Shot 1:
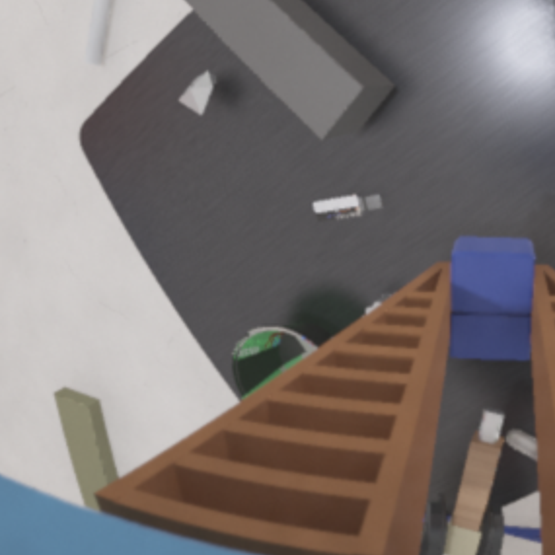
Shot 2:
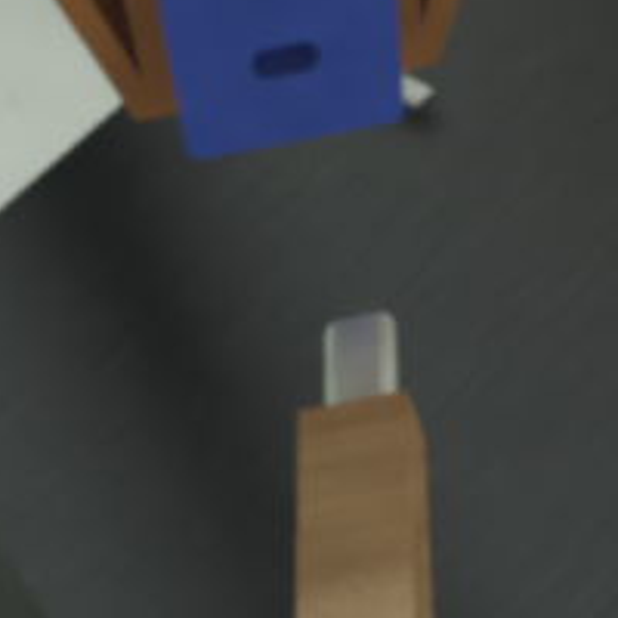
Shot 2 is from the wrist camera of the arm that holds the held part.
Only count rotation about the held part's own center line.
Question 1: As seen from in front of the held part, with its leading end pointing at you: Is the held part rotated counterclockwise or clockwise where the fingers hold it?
Clockwise
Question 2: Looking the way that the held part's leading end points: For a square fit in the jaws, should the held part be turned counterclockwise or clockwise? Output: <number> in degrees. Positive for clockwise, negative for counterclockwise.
+19
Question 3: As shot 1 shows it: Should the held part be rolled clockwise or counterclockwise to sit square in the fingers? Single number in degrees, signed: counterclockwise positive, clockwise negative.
+19
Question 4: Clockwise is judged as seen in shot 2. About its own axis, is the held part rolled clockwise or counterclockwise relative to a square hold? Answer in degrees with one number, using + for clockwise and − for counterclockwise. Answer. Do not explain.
-19
